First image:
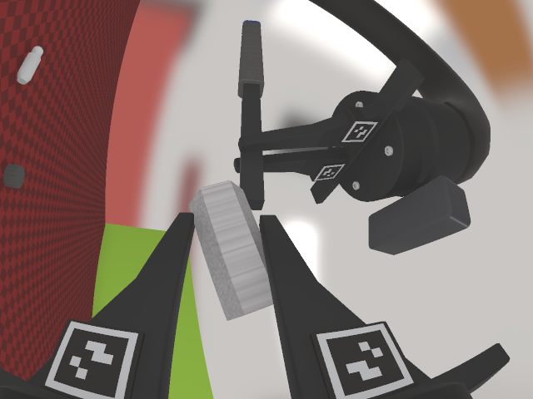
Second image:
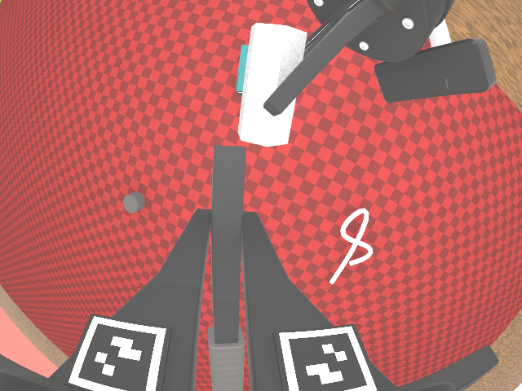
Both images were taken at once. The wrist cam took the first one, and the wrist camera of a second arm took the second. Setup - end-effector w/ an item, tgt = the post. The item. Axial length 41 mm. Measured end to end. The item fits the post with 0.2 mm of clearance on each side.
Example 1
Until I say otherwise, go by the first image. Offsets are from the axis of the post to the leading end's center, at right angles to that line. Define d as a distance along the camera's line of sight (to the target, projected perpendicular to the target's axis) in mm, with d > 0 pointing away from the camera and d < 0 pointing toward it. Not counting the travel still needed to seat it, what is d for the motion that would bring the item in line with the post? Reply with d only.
13.7
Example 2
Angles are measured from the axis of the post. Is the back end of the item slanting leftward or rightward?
It slants rightward.
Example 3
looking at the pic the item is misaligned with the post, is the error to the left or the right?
to the left
